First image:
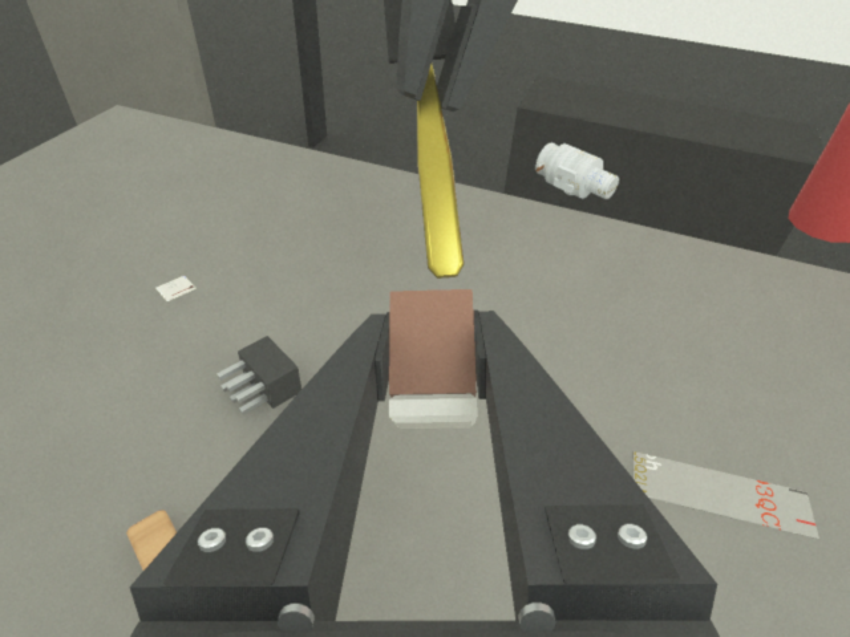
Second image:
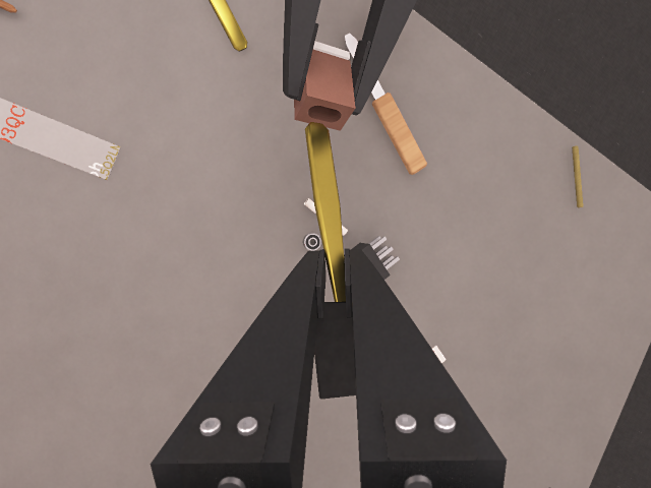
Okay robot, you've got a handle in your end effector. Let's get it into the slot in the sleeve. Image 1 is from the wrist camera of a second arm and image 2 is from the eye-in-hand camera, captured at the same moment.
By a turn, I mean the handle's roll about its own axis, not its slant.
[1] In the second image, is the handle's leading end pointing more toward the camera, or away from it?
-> Away
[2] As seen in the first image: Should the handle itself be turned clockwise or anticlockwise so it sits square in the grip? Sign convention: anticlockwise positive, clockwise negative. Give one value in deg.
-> -25
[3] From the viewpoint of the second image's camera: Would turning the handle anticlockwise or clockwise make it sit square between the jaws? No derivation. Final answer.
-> Anticlockwise
